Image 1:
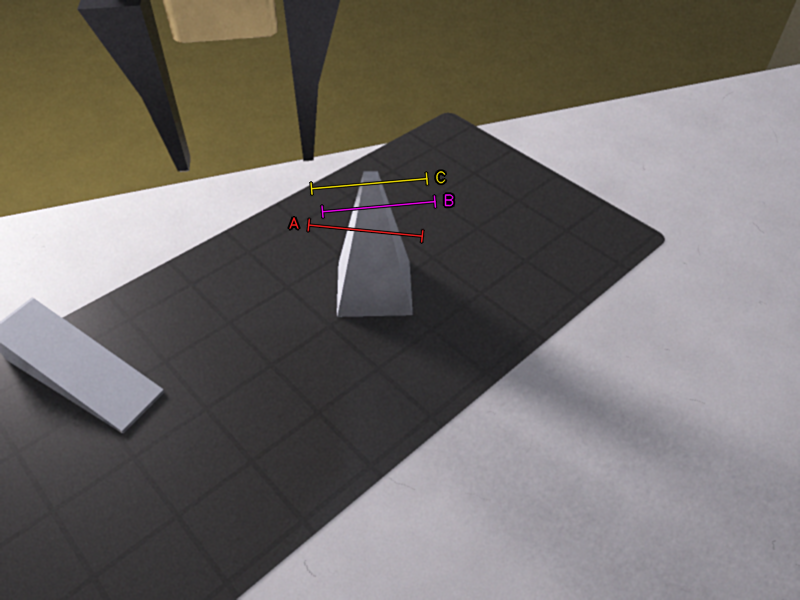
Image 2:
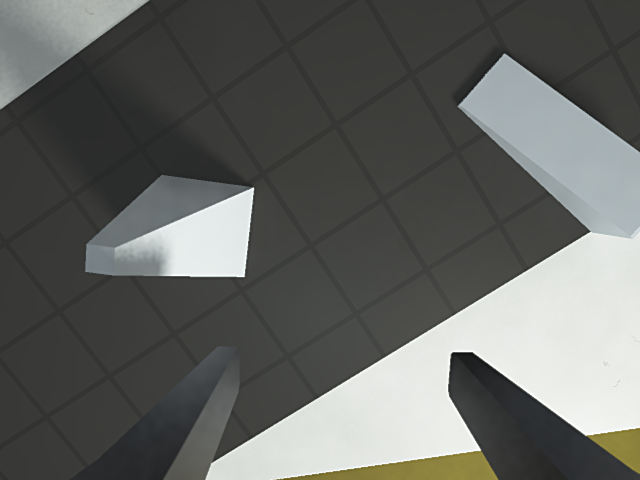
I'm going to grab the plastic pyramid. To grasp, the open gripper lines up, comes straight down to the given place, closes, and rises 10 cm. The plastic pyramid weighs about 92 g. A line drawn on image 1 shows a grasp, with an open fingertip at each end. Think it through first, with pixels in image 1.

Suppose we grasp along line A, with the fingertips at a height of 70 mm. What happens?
Open fingertips: (308, 225) and (422, 236)
Way in: clear.
The fingers overlap it by 9 mm from their tips.
They meet a corner or a slope.
That's too steep for friction to hold.
Answer: It slips out as the fingers close.
